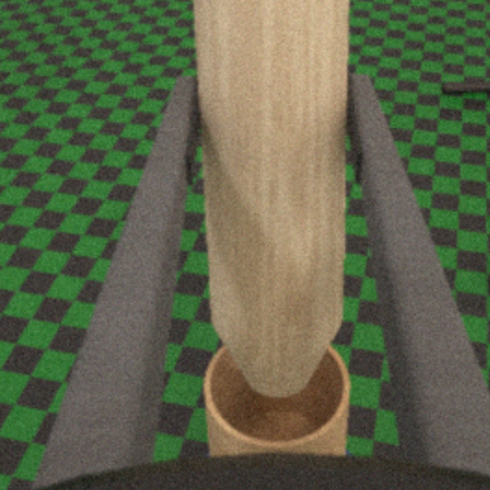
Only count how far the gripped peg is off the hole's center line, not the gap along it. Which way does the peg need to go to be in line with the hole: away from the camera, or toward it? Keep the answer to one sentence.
It needs to go away from the camera.
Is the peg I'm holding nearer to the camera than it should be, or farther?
It's nearer than it should be.
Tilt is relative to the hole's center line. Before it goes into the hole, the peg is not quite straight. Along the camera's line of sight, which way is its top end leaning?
Away from the camera
